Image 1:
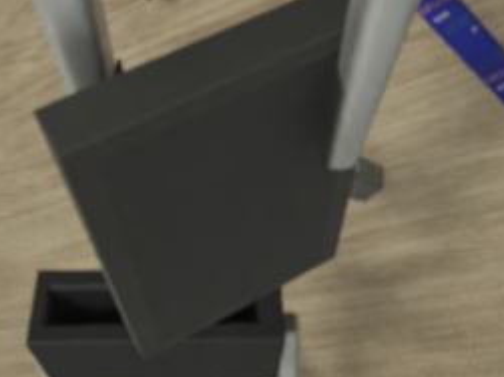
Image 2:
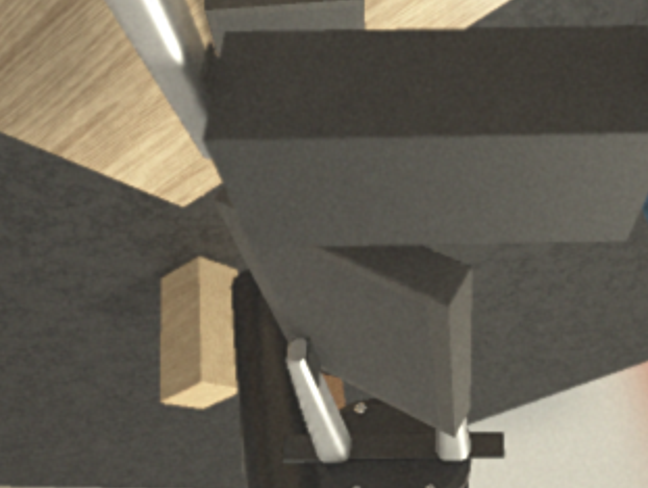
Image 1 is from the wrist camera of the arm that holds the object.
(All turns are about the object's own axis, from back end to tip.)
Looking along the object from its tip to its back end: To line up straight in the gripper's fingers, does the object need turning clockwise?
No
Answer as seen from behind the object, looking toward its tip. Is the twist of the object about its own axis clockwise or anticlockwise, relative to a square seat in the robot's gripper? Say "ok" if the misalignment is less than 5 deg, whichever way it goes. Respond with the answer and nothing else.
Anticlockwise
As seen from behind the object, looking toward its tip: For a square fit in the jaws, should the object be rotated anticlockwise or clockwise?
Clockwise
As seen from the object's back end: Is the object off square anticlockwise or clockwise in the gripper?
Anticlockwise
